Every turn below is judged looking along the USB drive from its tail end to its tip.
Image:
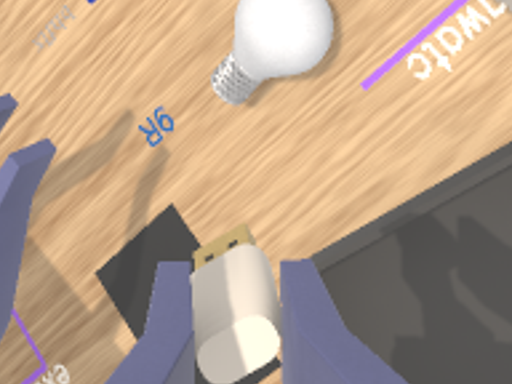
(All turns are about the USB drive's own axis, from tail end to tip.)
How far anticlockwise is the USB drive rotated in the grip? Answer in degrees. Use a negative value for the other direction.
29
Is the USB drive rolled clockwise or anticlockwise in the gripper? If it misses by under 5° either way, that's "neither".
anticlockwise
